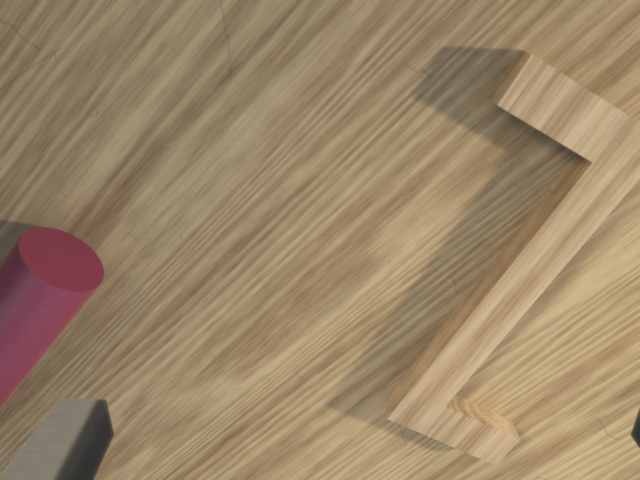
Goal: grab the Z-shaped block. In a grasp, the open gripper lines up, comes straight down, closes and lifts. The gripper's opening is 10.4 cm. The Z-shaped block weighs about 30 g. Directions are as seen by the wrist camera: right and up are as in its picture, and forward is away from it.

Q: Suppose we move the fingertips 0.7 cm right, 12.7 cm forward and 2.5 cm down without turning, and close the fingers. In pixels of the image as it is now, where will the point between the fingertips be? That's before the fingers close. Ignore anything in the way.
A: [360, 377]

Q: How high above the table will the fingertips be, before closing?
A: 0.6 cm

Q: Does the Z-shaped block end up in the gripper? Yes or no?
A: Yes

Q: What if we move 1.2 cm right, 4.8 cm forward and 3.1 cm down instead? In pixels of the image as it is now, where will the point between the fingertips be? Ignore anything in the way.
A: [397, 471]

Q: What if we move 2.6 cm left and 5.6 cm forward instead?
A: [267, 355]

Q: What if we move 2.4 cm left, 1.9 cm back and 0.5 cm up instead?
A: [238, 424]

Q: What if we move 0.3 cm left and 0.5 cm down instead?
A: [355, 439]

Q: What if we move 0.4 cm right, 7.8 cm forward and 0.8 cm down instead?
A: [362, 365]

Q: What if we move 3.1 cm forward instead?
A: [360, 377]

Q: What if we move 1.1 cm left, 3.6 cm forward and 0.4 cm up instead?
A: [318, 356]

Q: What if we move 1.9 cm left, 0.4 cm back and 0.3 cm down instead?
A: [272, 439]
